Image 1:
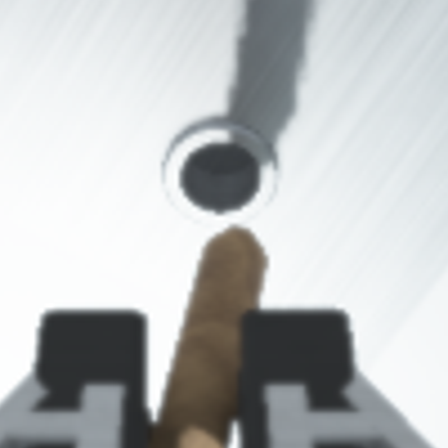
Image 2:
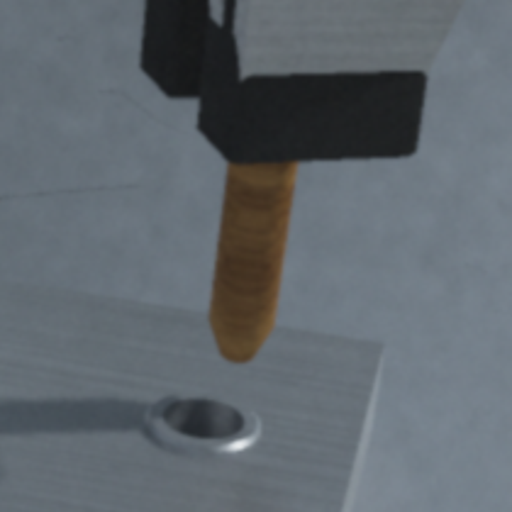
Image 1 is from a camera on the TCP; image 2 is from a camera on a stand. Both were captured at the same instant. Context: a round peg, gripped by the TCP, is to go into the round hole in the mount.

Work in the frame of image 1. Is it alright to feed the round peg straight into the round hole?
Not yet. Tilt the round peg's tail end 6.4° right, pivoting on its tip. Move the round peg 0.0018 m left and 0.0033 m closer to the camera. Then push it straight in.
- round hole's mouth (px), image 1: x=220, y=178
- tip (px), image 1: x=238, y=241
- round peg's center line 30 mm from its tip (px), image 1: x=193, y=430
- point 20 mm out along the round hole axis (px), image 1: x=217, y=294
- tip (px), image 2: x=237, y=353
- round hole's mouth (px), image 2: x=203, y=418
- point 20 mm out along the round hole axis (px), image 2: x=225, y=221
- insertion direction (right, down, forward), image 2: [-0.10, 0.89, 0.44]
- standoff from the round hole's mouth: 0.0056 m
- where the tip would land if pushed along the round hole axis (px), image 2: x=230, y=406
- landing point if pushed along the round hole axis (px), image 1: x=239, y=210
